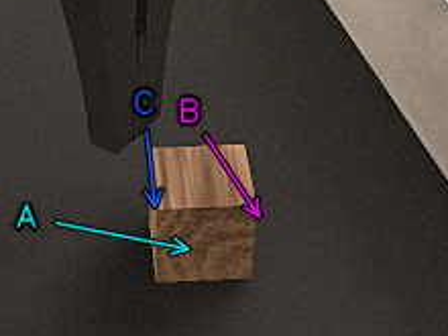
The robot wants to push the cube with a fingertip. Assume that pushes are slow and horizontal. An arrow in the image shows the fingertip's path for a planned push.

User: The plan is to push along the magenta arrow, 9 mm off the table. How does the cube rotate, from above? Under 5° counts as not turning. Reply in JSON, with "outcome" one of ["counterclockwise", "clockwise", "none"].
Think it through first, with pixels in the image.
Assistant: The push goes from [205, 134] to [259, 216].
In the image, it goes mostly down.
The center of mass is at [200, 213].
The push's line passes right of the center of mass.
Pushing down, right of the center of mass, turns it clockwise.
Answer: {"outcome": "clockwise"}
